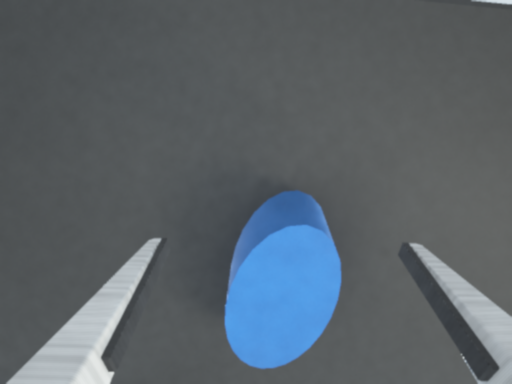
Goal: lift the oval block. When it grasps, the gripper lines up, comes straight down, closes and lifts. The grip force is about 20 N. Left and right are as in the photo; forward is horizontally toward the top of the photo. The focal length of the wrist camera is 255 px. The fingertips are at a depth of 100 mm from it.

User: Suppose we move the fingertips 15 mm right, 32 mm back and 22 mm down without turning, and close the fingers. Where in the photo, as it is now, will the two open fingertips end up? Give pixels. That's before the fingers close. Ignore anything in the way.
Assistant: (219, 262) and (391, 265)

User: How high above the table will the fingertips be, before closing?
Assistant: 24 mm

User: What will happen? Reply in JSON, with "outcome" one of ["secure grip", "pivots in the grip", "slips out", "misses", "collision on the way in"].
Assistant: {"outcome": "secure grip"}

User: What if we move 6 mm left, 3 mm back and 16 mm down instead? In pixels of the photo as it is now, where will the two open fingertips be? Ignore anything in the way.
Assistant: (168, 224) and (367, 227)
